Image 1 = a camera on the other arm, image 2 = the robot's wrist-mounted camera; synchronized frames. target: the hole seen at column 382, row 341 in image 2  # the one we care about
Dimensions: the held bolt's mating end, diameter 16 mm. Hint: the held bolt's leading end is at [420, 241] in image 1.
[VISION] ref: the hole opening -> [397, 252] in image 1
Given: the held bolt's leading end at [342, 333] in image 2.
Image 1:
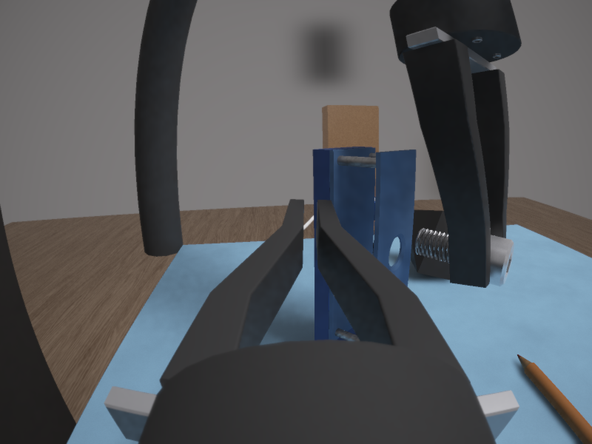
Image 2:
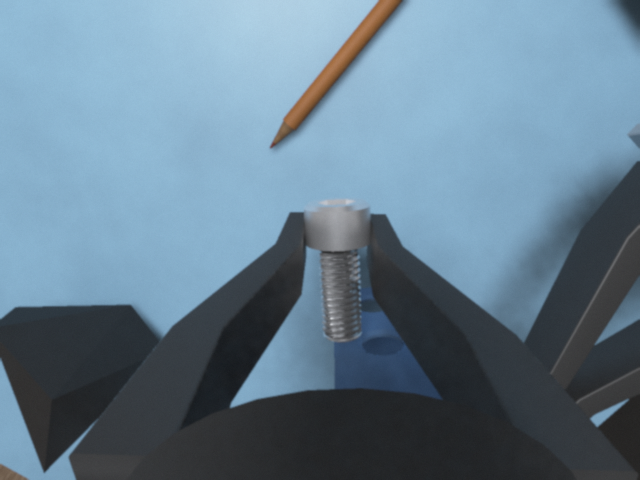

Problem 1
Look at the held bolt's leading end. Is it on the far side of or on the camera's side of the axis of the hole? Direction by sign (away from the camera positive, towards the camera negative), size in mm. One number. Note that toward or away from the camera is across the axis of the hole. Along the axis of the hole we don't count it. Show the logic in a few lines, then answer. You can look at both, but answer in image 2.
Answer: Image 2: tip at [342, 333], hole at [382, 341]
Image 1: tip at [420, 241], hole at [397, 252]
Let g be the gap along the axis, d the offset away from image 2's camera, and s the offset to the right in image 2
s ≈ -15.9 mm
In image 2 it looks 3.5 mm out along the axis: 0.86 g + 0.5 d + 0.03 s = 3.5
In image 1 it looks -9.0 mm across the axis (down is positive): 0.94 d + 0.34 s = -9.0
Solving: g = 6.8 mm, d = -3.8 mm
Answer: -3.8

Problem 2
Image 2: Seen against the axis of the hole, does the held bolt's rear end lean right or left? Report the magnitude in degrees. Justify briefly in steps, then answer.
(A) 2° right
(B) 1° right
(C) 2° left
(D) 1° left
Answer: Tip at [342, 333]
50 mm back along its center line: [336, 210]
If it were straight, that would be at [331, 212]
The difference has a component of 5.5 px right
At about 2.7 px/mm, that's 5.5 / 2.7 = 2.0 mm
Its rear end leans asin(2.0 / 50) = 2° that way, so its tip points left
Answer: A

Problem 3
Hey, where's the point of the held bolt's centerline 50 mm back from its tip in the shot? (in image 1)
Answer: [503, 262]

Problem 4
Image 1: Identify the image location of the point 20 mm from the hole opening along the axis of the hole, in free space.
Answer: [431, 259]

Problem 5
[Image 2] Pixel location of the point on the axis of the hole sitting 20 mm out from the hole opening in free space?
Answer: [379, 296]

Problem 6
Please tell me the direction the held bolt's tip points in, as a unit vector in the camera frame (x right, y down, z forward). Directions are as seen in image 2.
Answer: [0.05, 0.97, 0.24]

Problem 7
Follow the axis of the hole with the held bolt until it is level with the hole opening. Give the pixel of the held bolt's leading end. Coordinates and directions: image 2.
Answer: [343, 348]

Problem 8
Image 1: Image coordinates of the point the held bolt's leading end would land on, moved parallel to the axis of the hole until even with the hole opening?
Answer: [409, 239]

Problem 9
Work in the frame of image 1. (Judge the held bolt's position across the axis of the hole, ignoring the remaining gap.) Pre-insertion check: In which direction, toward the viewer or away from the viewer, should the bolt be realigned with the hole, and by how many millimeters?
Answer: Toward the viewer, 13.9 mm

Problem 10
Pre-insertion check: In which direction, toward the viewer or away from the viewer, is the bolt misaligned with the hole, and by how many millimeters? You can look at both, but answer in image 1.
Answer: Away from the viewer, 13.9 mm
